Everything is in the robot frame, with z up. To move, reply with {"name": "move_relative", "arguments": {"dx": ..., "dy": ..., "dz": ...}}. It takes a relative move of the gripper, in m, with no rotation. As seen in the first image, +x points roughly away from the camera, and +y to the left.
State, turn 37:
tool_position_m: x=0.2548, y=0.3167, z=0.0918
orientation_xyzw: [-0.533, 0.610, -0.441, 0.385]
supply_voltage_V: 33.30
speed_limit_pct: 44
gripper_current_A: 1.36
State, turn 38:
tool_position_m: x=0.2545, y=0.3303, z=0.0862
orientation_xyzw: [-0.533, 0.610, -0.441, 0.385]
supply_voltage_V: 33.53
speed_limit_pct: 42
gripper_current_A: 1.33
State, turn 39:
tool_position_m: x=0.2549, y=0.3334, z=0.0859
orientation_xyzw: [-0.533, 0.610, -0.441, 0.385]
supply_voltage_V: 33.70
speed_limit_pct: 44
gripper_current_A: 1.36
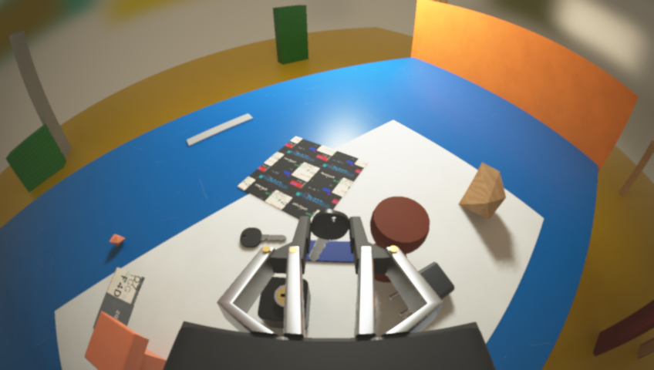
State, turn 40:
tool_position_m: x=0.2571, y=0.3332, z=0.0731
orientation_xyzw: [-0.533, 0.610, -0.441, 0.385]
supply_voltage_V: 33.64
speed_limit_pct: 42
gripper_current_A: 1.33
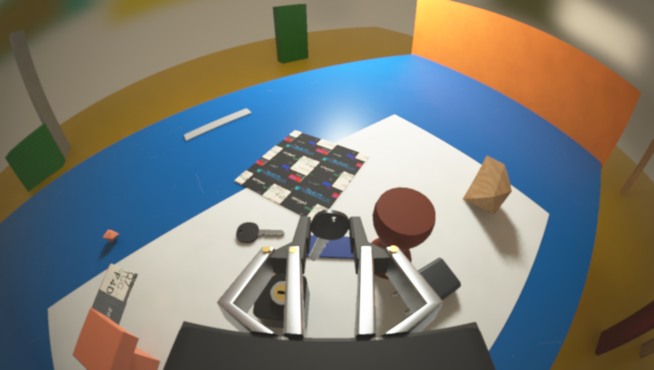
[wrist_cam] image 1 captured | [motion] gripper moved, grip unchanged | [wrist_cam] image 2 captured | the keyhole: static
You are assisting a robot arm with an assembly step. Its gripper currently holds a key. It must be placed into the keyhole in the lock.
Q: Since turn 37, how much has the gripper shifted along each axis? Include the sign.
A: x=0.0023, y=0.0165, z=-0.0187
